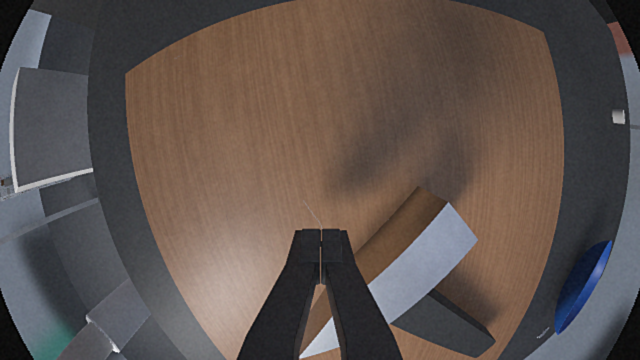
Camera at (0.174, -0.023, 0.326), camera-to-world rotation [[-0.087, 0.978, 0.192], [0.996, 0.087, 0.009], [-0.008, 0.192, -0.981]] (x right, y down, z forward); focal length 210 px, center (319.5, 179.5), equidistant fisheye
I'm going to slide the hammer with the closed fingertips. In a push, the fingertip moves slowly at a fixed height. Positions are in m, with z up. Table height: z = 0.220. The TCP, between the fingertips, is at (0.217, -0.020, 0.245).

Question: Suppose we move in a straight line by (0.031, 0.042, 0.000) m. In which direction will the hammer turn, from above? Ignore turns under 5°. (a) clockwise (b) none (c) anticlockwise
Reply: b

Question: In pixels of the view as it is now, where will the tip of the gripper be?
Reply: (395, 295)

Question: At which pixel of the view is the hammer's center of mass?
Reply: (391, 285)

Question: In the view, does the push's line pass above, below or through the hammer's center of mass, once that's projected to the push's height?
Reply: Through it

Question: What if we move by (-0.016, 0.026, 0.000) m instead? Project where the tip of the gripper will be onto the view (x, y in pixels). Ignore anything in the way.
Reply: (385, 210)

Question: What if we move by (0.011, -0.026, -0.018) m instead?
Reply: (271, 239)

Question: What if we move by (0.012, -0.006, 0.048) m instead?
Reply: (292, 352)

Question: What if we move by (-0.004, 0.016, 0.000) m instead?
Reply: (359, 235)

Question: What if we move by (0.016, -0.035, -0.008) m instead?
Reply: (249, 254)

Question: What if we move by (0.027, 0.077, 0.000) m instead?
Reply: (450, 283)

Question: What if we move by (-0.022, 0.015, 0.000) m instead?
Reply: (362, 195)
